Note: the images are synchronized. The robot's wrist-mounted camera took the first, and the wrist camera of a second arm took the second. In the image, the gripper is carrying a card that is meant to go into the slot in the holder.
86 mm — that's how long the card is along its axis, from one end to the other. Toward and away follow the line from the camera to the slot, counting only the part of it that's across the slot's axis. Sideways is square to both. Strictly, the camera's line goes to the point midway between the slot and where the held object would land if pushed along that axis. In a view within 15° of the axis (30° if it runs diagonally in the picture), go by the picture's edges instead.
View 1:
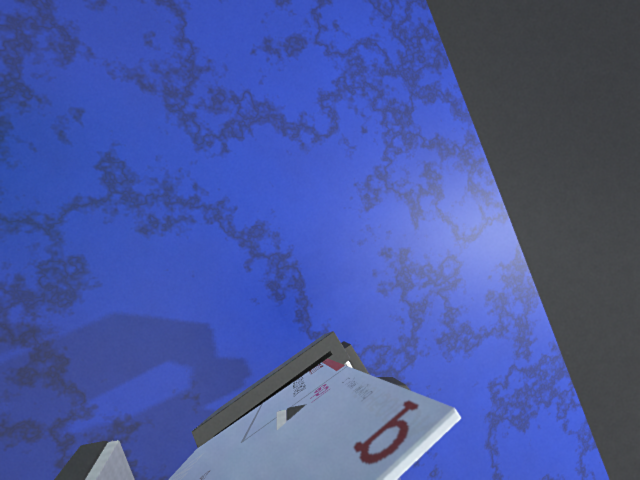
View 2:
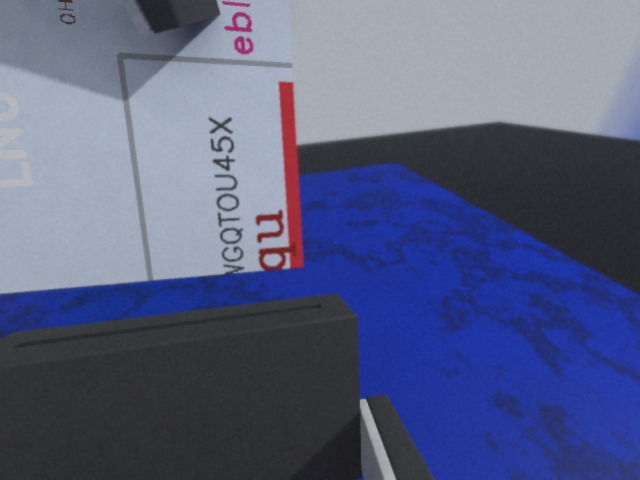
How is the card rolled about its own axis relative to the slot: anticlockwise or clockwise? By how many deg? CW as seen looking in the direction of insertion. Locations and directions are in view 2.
2 degrees clockwise
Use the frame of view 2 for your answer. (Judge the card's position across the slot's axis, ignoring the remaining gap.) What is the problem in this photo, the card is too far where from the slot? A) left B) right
A
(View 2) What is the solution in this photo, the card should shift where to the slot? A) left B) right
B
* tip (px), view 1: (268, 400)
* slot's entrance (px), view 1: (277, 392)
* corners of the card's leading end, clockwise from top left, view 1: (201, 445), (324, 360), (326, 362), (201, 448)
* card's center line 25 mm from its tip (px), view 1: (260, 419)
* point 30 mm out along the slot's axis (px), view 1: (271, 410)
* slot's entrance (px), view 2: (186, 323)
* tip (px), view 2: (165, 279)
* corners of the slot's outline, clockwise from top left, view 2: (13, 348), (24, 342), (317, 304), (319, 307)
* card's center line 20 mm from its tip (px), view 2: (151, 173)
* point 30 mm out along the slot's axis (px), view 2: (167, 169)
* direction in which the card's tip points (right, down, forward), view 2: [0.05, 0.99, 0.13]
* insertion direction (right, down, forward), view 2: [0.05, 0.99, 0.13]
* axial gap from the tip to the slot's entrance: 9.2 mm
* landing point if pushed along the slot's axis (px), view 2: (170, 324)
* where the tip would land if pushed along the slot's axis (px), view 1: (270, 396)
